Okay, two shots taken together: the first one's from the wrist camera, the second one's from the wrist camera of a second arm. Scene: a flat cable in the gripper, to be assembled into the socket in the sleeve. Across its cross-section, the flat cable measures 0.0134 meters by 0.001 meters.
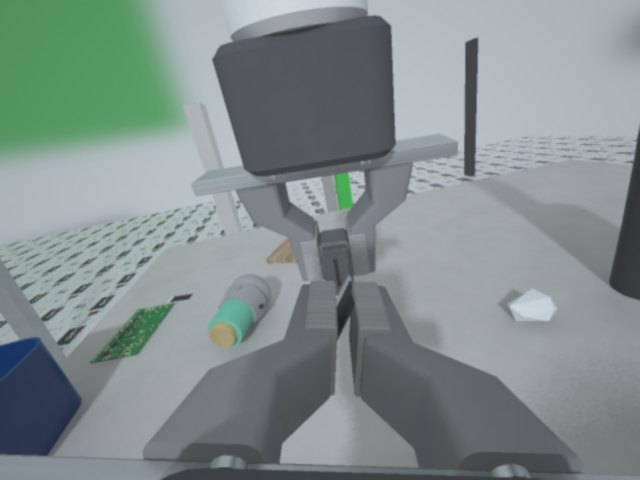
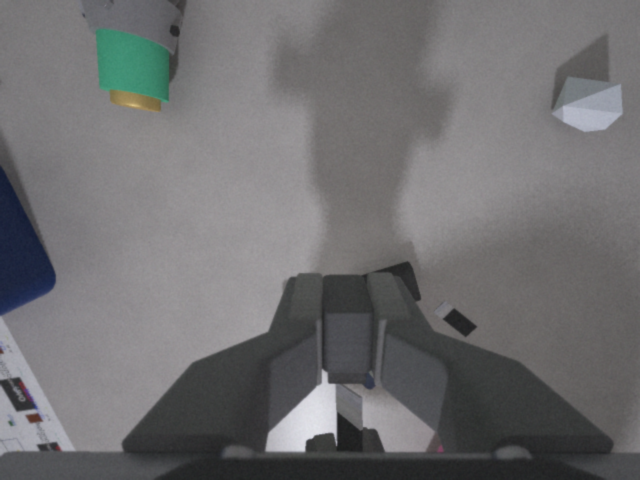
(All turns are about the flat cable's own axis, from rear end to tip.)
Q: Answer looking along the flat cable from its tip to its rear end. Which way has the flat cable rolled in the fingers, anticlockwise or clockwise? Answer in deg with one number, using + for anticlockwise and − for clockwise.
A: 24

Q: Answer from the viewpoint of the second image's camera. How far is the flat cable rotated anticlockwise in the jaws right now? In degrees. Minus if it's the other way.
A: 24
